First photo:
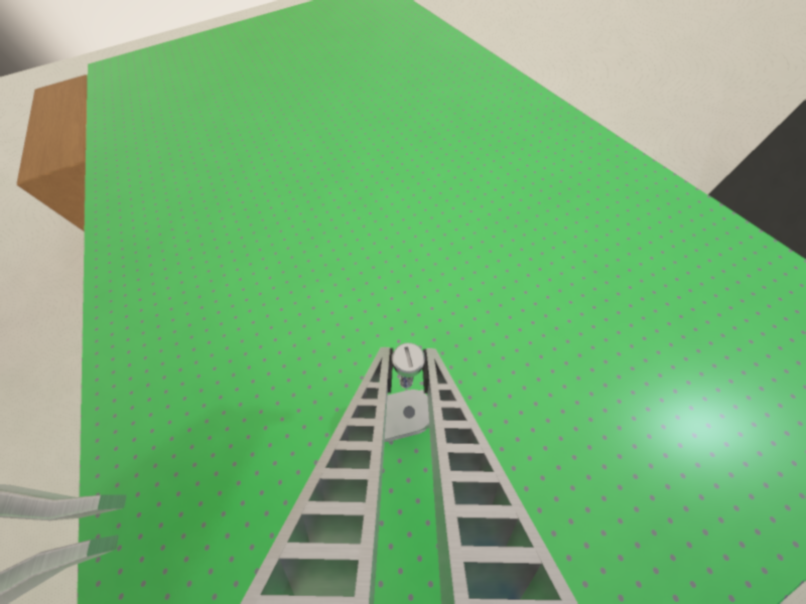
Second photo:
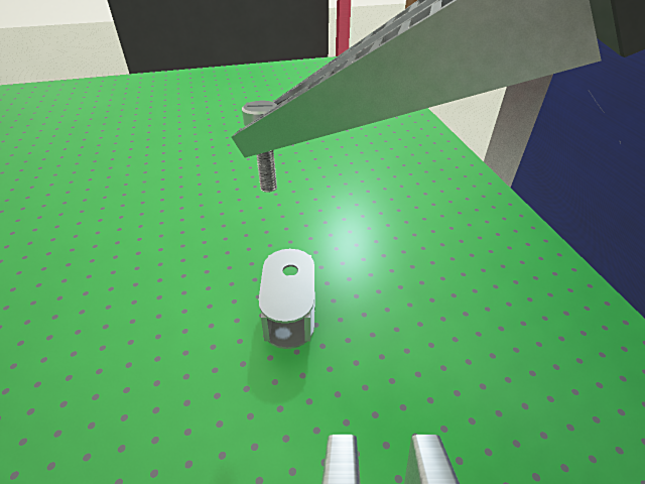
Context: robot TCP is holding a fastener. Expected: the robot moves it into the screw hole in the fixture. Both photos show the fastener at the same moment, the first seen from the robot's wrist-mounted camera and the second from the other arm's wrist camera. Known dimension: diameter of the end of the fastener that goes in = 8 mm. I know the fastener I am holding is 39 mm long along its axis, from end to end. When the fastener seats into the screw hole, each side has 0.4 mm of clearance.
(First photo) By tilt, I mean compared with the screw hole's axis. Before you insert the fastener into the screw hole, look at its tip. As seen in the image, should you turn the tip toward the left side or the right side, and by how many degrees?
The right side, 5 degrees
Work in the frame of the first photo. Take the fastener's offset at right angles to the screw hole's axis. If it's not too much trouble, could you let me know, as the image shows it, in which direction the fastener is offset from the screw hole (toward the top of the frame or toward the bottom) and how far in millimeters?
Toward the top of the frame, 8.3 mm
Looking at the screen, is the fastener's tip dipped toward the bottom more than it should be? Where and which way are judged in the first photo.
Yes
